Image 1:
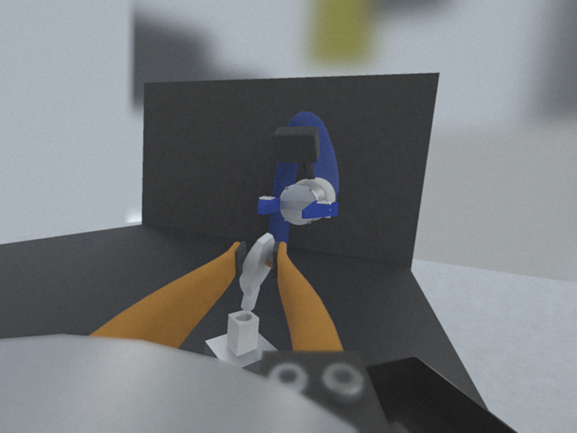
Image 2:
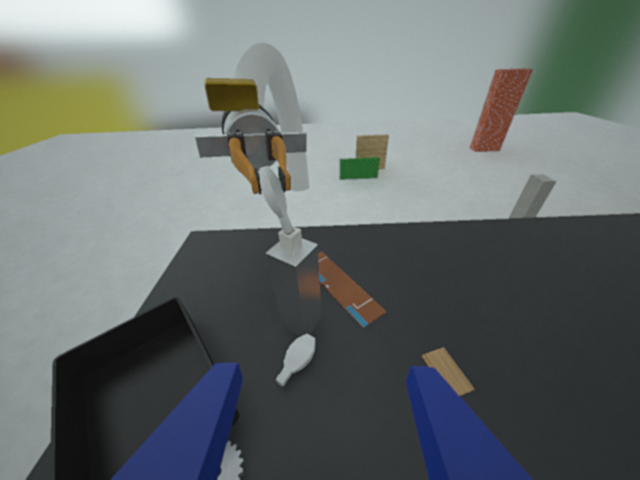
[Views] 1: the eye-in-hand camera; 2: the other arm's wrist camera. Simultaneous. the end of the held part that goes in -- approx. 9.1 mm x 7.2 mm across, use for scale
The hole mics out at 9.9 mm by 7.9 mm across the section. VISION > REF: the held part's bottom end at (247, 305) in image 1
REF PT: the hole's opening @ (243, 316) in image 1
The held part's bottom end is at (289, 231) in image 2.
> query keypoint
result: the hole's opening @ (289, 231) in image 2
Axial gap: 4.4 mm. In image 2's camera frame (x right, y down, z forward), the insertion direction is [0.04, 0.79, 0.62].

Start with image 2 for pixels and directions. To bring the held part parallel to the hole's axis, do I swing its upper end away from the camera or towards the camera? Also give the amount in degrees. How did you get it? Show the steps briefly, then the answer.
If it were straight, the held part would be seen about 55° from end-on
It's seen about 76° from end-on
Its upper end leans 76 - 55 = 21° away from the camera, so its tip points towards the camera
Answer: towards, 21°
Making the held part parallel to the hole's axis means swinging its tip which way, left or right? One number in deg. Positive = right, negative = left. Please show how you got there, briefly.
Tip at (289, 231)
50 mm back along its center line: (266, 172)
If it were straight, that would be at (281, 174)
The difference has a component of 15.5 px left
At about 1.36 px/mm, that's 15.5 / 1.36 = 11.4 mm
Its upper end leans asin(11.4 / 50) = 13° that way, so its tip points right
Answer: -13
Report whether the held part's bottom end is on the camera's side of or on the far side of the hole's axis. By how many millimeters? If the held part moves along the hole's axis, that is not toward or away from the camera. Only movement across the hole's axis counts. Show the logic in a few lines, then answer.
Image 2: tip at (289, 231), hole at (289, 231)
Image 1: tip at (247, 305), hole at (243, 316)
Let g be the gap along the axis, d the offset away from image 2's camera, and s the offset to the right in image 2
s ≈ -0.2 mm
In image 2 it looks -0.1 mm out along the axis: 0.82 g + 0.58 d = -0.1
In image 1 it looks 6.7 mm out along the axis: 0.88 g - 0.45 d + 0.13 s = 6.7
Solving: g = 4.4 mm, d = -6.4 mm
Answer: camera's side, 6.4 mm
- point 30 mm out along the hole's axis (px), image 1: (246, 269)
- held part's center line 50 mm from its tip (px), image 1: (263, 244)
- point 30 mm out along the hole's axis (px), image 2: (285, 200)
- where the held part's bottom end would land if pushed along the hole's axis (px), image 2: (290, 235)
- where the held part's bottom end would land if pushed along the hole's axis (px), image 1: (247, 311)
